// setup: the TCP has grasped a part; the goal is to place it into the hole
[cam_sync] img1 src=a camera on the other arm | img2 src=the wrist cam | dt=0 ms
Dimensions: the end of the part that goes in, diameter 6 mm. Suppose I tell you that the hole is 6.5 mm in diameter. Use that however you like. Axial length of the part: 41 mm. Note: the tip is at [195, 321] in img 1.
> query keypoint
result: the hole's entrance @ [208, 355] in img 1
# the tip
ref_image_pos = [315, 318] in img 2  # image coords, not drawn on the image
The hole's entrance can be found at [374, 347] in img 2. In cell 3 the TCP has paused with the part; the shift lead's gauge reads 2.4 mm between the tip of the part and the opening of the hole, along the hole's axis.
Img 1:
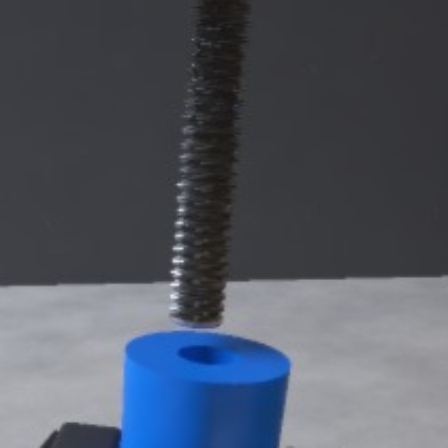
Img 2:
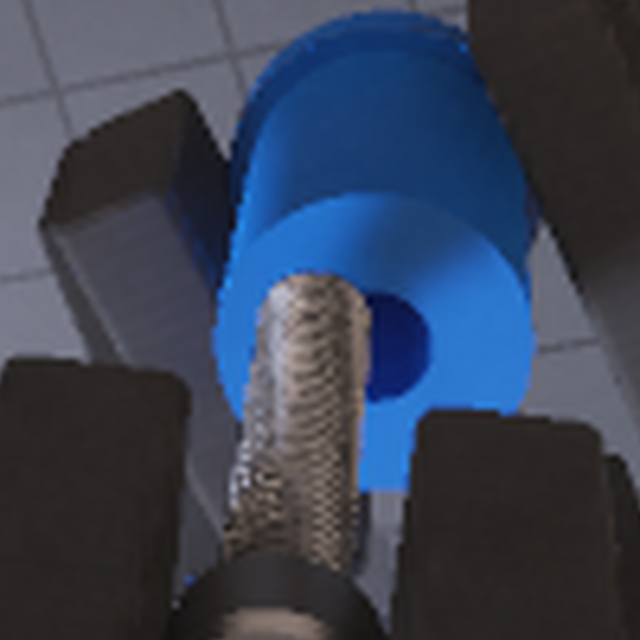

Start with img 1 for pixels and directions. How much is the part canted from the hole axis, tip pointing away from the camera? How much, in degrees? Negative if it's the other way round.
0

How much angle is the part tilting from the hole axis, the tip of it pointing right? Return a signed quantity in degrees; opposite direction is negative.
0

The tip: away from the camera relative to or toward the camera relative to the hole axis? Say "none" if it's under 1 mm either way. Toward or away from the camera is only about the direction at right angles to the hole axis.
Away

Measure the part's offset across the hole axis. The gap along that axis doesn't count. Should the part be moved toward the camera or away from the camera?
toward the camera

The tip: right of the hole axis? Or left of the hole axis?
Left

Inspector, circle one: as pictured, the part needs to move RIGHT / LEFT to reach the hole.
Right

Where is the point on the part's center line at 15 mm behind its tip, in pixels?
[209, 167]

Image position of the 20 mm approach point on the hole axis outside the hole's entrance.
[228, 142]

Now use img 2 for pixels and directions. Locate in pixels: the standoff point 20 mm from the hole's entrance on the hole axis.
[361, 510]

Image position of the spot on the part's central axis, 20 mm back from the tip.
[295, 482]

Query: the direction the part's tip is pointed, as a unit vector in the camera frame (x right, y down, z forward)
[0.01, -0.52, 0.85]

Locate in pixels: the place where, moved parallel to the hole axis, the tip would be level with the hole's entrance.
[317, 302]

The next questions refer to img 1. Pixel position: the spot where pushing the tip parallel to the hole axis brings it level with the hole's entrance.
[194, 343]

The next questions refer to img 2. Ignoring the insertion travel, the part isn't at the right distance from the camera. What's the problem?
It's too close to the camera.

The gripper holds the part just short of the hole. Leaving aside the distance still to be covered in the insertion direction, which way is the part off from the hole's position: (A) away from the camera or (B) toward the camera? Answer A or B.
B
